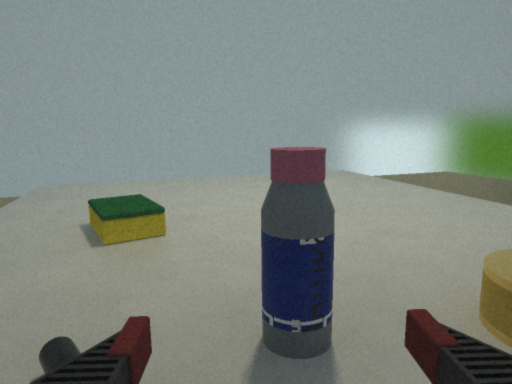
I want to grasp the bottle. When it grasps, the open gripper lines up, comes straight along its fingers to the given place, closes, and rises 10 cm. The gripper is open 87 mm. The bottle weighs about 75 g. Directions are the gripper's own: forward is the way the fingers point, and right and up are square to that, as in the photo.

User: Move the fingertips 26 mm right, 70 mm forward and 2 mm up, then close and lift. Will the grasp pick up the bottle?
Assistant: Yes.

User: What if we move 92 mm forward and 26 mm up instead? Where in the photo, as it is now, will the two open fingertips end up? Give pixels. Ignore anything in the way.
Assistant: [189, 203] and [340, 200]

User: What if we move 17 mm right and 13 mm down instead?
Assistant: [202, 368] and [449, 361]

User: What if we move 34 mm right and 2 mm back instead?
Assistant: [252, 334] and [506, 327]

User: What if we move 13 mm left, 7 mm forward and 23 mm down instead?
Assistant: [123, 382] and [357, 375]

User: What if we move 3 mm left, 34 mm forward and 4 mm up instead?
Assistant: [163, 281] and [365, 276]

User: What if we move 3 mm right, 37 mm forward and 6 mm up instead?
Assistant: [179, 274] and [378, 269]
